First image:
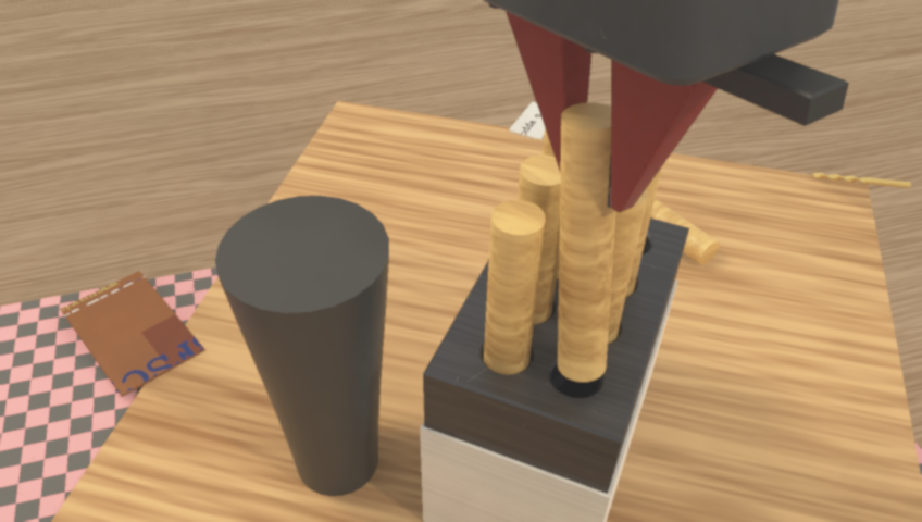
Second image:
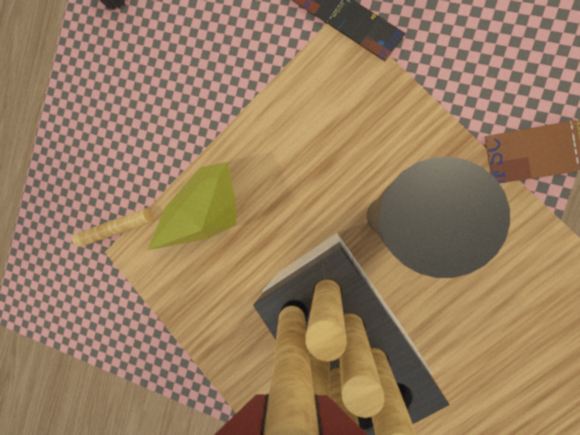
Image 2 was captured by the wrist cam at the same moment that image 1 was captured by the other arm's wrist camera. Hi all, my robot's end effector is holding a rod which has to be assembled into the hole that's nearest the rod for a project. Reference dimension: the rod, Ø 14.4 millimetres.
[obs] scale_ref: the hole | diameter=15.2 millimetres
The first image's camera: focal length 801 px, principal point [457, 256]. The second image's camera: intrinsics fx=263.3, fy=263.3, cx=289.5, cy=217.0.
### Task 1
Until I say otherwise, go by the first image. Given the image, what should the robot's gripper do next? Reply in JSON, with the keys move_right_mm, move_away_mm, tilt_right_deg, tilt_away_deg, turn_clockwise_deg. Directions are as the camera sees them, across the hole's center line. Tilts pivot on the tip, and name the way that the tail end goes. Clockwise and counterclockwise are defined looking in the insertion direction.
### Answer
{"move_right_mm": -1.1, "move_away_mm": 0.1, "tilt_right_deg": 6, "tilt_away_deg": -6, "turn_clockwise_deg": 0}
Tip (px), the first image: [581, 364]
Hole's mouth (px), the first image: [576, 376]
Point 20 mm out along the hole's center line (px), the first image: [583, 332]
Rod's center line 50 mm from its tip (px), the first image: [587, 227]
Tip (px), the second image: [291, 319]
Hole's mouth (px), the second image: [294, 313]
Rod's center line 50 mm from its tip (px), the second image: [291, 374]
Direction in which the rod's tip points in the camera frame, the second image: [0.01, -0.02, 1.00]
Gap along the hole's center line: 6 mm
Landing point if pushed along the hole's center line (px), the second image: [293, 315]
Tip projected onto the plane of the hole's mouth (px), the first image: [579, 377]

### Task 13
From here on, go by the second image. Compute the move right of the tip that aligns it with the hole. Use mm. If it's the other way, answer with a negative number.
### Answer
1
